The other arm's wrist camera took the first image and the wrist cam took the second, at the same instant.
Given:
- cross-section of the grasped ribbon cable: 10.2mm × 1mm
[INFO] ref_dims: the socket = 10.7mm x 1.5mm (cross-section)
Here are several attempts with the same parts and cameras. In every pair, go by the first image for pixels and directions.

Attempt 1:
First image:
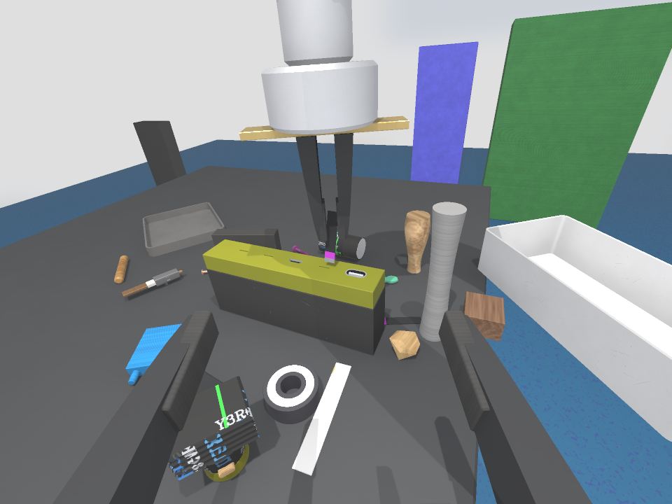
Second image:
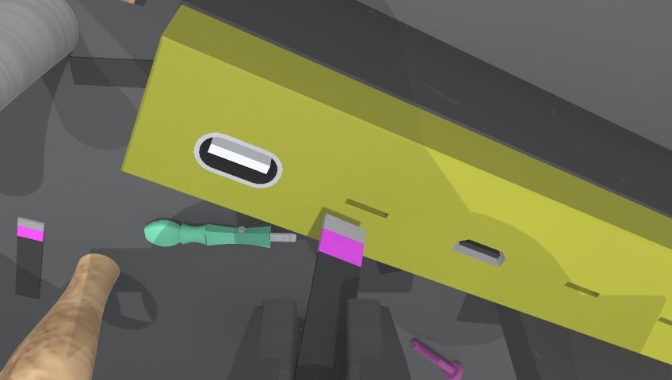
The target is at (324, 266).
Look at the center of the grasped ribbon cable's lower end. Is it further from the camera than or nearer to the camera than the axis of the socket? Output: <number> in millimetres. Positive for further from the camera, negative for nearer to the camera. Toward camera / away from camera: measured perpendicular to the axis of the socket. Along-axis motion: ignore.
-0.6
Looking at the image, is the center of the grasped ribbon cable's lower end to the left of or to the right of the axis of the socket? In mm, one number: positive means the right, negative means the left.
+5.1
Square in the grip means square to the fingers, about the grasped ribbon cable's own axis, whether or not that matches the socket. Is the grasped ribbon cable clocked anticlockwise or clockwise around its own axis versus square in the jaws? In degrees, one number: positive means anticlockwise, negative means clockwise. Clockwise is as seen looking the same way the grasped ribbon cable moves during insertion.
-26
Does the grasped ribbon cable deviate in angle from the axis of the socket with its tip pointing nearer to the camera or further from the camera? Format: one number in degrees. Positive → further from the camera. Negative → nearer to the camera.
-14
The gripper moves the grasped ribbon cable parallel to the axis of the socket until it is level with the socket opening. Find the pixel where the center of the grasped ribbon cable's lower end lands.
(329, 266)
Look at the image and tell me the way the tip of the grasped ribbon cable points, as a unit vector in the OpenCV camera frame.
[-0.07, 0.95, 0.30]

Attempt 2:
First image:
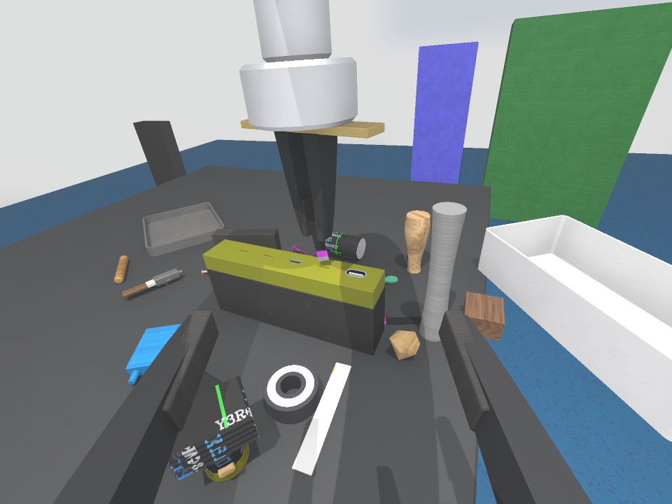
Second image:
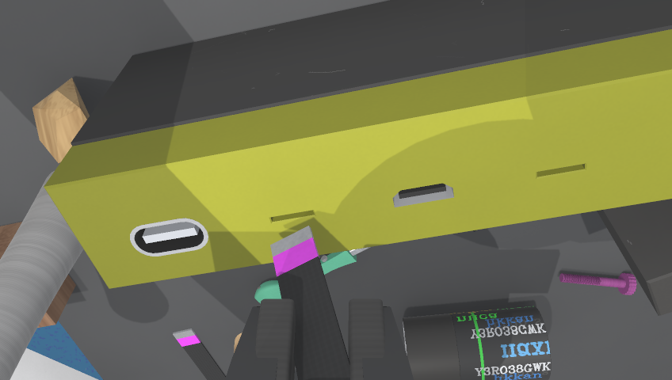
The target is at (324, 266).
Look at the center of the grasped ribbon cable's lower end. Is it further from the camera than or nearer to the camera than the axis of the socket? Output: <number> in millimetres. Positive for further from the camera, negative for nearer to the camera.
+0.1
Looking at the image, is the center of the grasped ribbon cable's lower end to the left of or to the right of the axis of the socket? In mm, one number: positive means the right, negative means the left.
+0.1
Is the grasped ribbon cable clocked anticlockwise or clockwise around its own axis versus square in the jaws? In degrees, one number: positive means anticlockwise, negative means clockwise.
+24
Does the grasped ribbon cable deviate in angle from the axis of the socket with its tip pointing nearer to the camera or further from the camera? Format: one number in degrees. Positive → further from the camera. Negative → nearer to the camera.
-11
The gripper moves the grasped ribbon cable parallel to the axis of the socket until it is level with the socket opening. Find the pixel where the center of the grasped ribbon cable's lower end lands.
(324, 266)
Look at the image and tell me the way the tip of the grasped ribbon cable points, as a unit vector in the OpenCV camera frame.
[0.22, 0.91, 0.36]

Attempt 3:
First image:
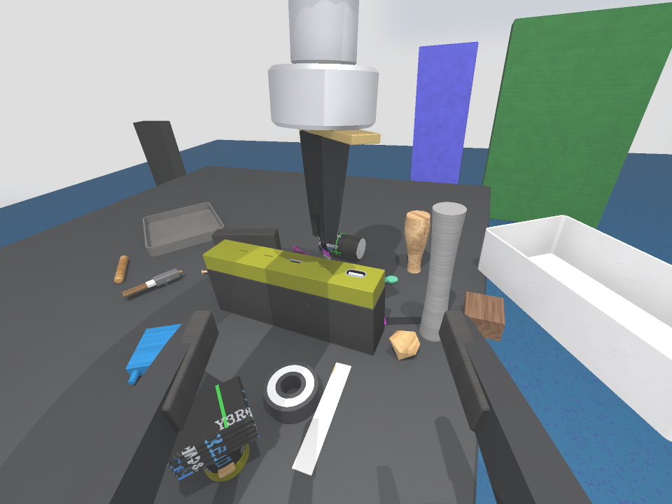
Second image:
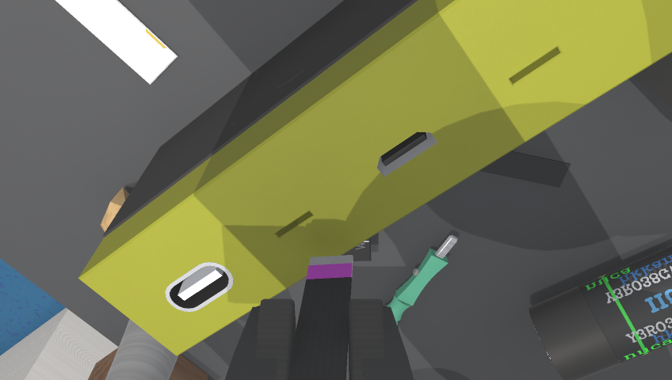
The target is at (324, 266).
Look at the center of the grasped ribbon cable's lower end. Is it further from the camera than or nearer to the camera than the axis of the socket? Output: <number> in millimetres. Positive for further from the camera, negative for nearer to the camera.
+11.3
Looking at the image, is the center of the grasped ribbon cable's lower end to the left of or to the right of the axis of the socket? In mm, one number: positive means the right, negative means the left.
+3.6
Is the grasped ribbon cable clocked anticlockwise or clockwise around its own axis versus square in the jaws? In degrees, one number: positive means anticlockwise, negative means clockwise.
+5
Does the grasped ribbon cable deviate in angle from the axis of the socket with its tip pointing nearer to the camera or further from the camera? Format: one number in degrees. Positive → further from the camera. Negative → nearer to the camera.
+5
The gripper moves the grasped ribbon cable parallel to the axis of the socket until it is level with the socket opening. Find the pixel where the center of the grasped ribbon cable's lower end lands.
(327, 260)
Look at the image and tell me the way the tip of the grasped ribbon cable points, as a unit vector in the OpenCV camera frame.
[0.18, 0.78, 0.59]

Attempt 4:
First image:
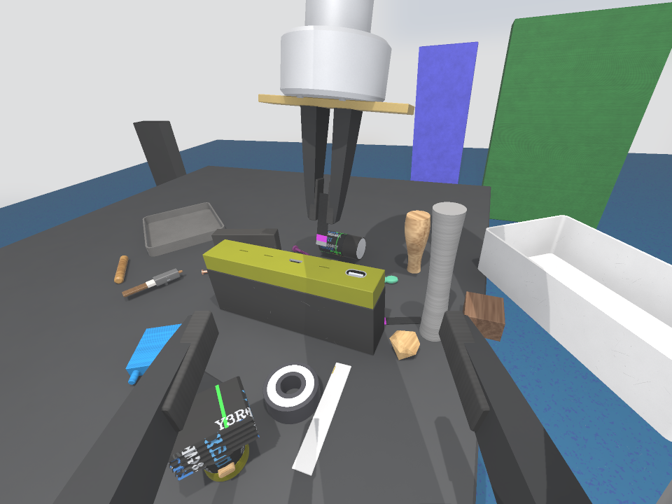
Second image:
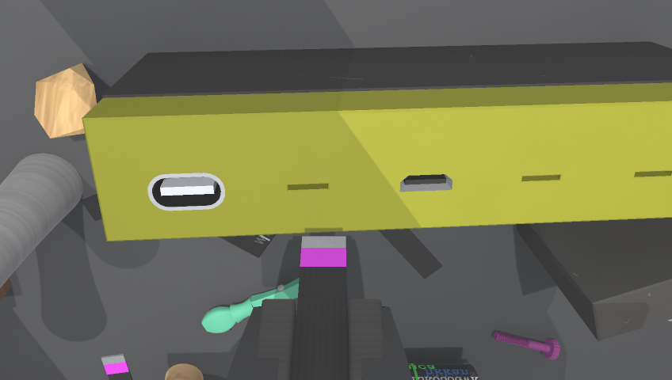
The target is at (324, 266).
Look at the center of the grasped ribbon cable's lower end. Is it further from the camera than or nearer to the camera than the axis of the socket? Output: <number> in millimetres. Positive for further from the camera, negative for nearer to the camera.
+4.4
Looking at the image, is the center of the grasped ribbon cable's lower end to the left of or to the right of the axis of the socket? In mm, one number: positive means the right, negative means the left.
-0.9
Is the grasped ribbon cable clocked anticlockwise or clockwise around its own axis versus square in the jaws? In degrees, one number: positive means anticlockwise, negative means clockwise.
0
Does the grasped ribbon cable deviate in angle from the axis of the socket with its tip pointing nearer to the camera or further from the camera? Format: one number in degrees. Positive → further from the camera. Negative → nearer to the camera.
-8
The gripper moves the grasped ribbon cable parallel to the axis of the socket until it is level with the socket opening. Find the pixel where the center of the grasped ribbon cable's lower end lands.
(323, 264)
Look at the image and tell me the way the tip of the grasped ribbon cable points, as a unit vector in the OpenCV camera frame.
[-0.09, 0.92, 0.39]

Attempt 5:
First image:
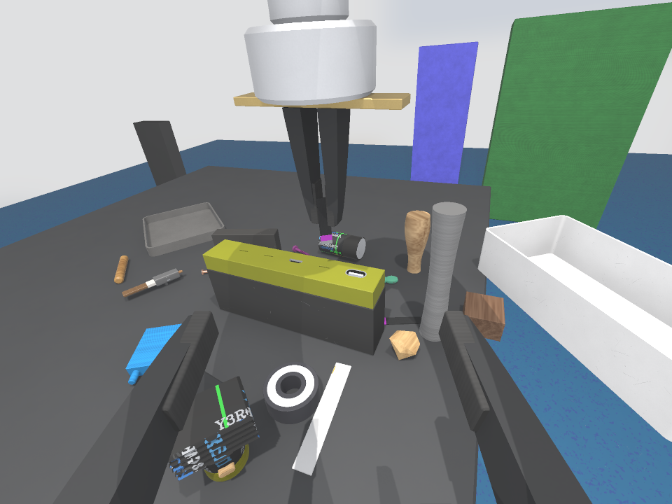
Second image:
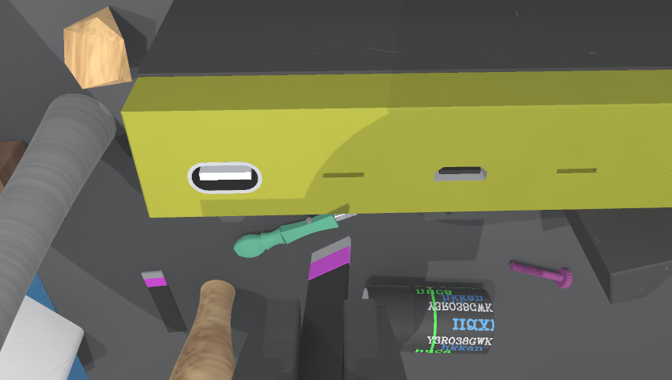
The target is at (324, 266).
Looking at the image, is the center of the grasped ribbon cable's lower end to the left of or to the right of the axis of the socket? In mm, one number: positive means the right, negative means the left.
+4.2
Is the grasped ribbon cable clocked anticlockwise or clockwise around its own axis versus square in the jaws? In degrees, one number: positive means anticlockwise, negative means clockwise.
+31
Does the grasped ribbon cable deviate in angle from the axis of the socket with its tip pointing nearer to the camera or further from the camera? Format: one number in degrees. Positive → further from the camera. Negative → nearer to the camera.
+10
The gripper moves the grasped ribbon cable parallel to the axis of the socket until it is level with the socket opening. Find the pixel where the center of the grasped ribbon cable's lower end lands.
(328, 266)
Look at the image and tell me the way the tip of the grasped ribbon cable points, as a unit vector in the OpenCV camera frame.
[0.05, 0.75, 0.66]

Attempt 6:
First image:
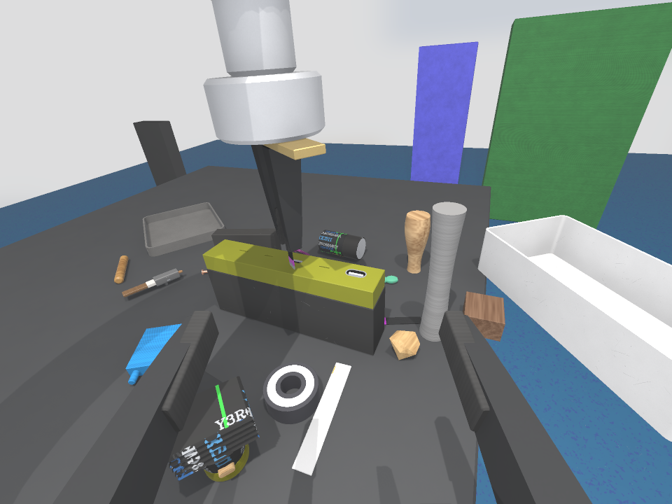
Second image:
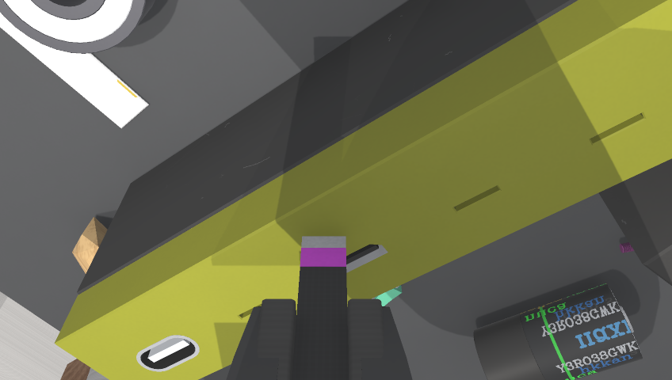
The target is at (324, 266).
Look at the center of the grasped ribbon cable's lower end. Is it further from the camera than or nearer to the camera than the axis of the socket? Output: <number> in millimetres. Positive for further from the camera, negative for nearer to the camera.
+7.0
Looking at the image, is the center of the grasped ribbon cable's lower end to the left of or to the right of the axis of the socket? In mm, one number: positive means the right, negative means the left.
-30.0
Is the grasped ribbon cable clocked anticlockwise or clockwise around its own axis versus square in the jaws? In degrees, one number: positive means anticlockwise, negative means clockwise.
0
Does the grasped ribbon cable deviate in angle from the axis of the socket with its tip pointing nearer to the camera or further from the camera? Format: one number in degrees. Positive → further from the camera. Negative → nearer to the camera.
0
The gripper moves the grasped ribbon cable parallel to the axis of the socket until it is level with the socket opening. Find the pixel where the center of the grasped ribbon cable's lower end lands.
(292, 267)
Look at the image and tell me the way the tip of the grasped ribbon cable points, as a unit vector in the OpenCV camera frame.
[0.06, 0.85, 0.52]
